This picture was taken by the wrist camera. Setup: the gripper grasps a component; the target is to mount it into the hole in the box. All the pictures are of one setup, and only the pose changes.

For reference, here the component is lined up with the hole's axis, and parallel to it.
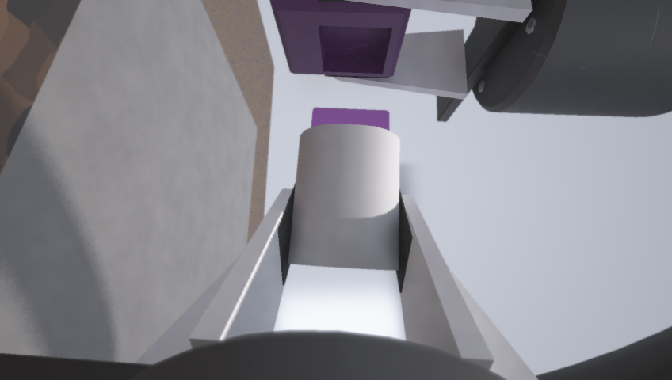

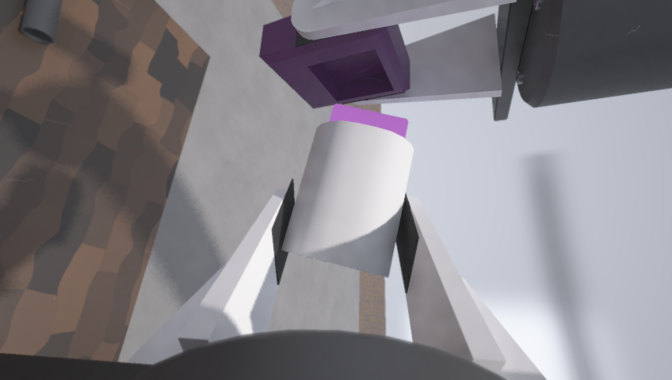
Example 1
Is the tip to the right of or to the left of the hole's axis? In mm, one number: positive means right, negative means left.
6.4

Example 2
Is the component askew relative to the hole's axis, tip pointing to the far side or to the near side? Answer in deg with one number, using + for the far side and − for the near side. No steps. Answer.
2.0

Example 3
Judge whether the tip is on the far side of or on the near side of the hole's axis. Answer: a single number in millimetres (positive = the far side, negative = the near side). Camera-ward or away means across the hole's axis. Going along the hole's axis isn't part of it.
-0.1

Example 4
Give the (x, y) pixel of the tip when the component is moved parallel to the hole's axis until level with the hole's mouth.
(369, 79)

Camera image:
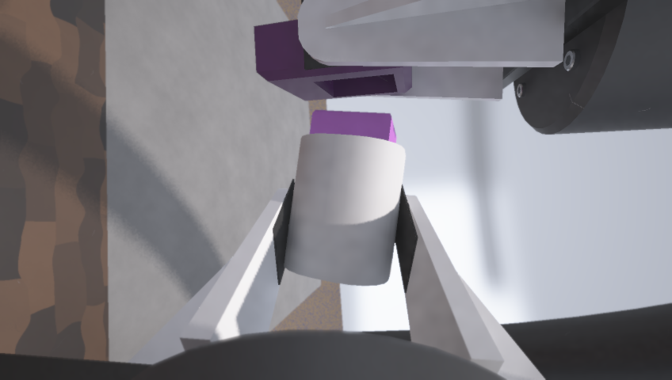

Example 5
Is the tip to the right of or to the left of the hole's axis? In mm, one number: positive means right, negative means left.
-0.4

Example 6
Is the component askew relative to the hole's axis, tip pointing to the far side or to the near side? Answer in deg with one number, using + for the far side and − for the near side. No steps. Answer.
9.1

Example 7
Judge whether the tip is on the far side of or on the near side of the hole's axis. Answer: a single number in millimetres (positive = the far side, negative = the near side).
-4.2

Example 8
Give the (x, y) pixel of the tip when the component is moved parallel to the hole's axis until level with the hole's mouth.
(357, 84)

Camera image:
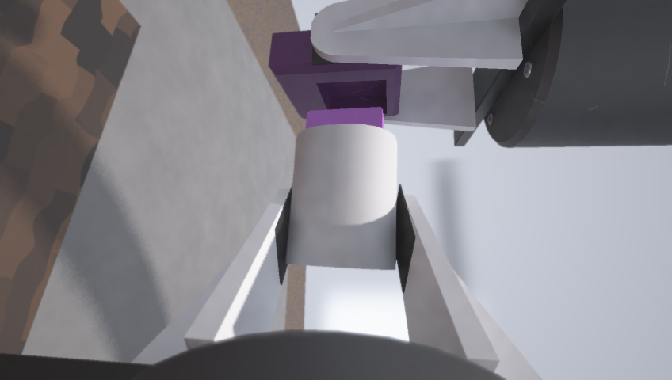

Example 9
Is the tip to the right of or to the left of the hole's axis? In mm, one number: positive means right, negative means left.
-1.3

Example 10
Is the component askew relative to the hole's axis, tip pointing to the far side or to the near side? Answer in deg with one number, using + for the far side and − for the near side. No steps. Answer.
0.5

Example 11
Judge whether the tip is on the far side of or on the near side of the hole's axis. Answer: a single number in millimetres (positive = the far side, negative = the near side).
-8.6

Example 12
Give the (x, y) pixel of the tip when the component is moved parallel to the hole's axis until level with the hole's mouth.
(351, 87)

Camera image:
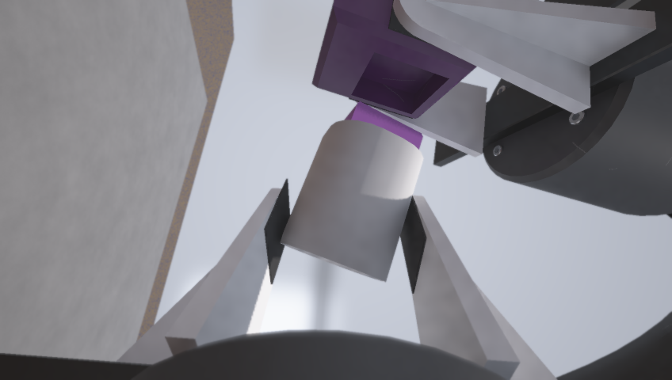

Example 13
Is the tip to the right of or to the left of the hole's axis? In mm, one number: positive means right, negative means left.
-4.0

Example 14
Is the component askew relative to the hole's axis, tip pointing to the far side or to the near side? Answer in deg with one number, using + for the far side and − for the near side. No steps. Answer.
1.8

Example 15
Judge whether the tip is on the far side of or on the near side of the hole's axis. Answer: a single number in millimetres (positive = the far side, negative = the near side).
7.7

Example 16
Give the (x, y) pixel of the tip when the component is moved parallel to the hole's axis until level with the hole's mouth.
(382, 98)
